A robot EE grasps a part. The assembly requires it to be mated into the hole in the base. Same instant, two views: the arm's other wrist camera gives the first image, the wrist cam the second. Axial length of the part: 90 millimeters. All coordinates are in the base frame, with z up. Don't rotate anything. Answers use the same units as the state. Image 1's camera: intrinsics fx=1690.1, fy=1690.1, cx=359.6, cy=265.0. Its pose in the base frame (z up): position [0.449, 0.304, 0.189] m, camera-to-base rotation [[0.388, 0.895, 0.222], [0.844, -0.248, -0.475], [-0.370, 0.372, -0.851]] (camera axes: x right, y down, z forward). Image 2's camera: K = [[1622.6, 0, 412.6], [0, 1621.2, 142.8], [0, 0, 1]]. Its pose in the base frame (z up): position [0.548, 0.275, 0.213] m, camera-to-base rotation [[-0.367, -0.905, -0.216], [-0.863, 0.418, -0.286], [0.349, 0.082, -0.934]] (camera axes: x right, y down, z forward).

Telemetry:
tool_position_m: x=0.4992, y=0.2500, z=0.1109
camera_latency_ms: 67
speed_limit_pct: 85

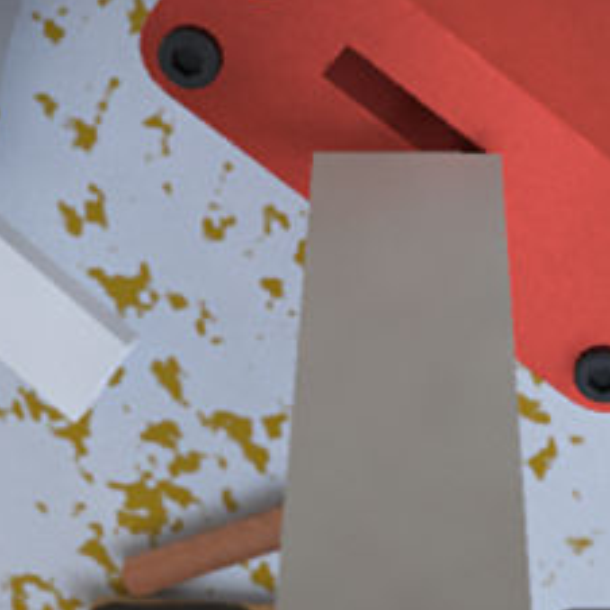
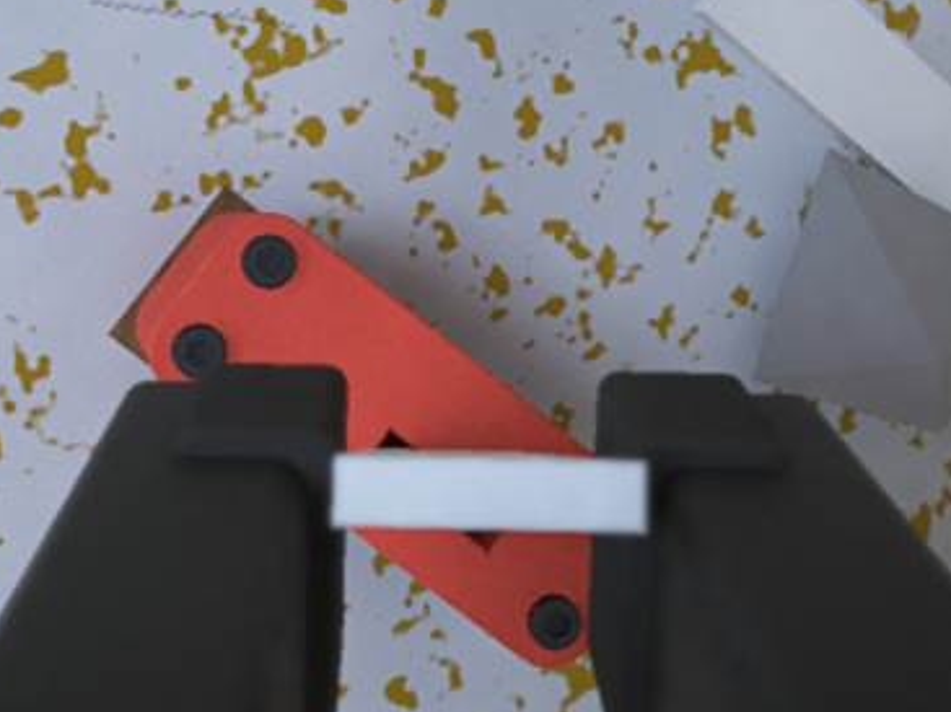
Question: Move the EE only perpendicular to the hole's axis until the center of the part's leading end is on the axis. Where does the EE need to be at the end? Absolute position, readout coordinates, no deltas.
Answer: x=0.4961, y=0.2508, z=0.1114
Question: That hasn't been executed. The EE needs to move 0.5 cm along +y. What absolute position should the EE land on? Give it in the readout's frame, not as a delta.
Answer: x=0.4992, y=0.2550, z=0.1109
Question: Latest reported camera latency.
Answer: 67 ms
